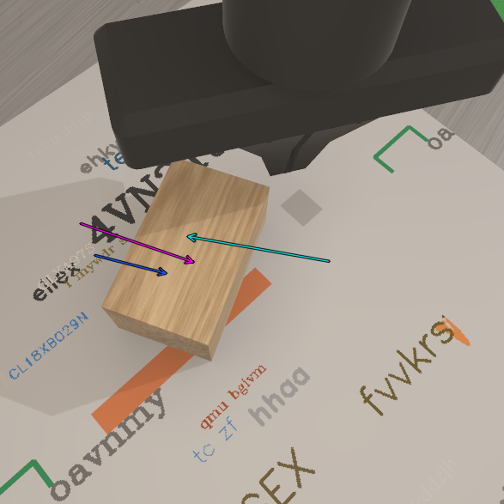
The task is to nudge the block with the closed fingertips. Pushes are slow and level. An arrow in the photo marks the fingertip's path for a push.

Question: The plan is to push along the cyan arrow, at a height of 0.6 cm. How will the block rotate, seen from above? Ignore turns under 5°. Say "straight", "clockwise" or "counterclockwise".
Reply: counterclockwise
